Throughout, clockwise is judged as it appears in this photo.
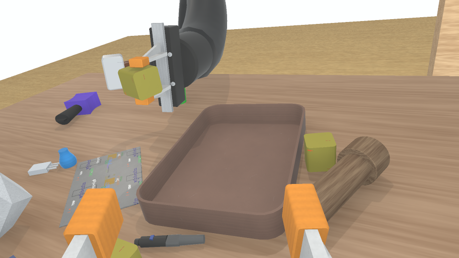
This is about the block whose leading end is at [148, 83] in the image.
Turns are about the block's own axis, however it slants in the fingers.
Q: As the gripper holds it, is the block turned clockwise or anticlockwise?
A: Anticlockwise
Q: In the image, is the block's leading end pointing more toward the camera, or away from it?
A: Toward
